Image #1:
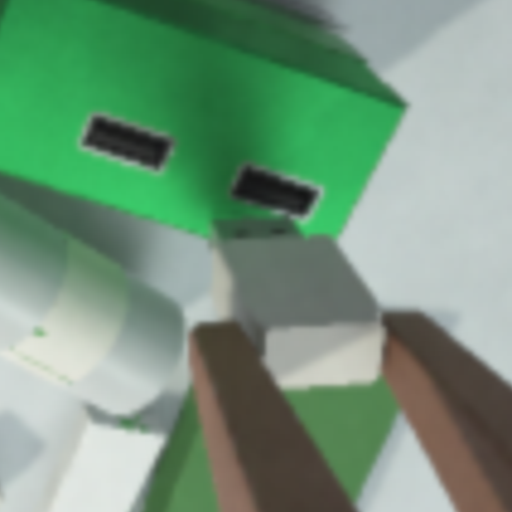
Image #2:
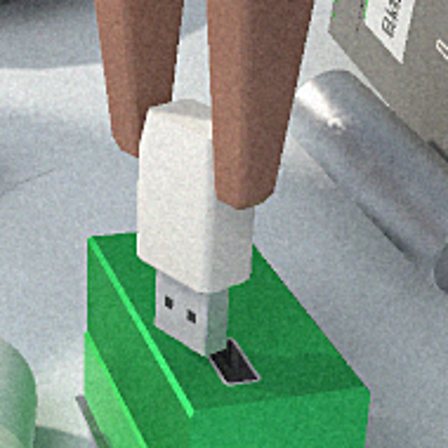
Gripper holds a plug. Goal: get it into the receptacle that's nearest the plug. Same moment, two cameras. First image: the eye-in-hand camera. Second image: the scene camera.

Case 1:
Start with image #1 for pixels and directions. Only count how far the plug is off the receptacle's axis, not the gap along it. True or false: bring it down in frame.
False

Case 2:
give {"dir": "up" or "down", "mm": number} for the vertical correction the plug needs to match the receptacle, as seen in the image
{"dir": "up", "mm": 4.6}

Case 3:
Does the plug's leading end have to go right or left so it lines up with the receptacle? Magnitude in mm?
4.3 mm right

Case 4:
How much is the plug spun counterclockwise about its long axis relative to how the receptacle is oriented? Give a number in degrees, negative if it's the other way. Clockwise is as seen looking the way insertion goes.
23

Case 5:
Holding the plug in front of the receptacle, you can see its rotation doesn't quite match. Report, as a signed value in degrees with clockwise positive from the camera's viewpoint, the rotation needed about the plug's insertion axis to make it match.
+23 degrees

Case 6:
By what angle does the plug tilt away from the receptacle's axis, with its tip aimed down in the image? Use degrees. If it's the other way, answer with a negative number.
0

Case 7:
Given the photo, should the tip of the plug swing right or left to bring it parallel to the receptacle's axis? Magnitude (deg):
0°
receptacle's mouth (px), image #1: (275, 192)
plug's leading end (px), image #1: (249, 231)
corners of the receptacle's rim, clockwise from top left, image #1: (245, 164), (321, 190), (305, 219), (230, 194)
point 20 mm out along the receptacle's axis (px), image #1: (315, 251)
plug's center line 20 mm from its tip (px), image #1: (286, 294)
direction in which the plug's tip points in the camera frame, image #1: [-0.03, -0.45, 0.89]
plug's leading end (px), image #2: (189, 337)
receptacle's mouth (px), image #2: (229, 361)
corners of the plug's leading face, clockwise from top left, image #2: (153, 326), (176, 318), (226, 349), (204, 358)
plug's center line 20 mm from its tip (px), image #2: (194, 219)
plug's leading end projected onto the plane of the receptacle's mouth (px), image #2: (189, 357)
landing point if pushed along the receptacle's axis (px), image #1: (243, 221)

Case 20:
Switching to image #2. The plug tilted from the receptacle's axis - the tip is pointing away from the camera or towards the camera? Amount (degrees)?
0°
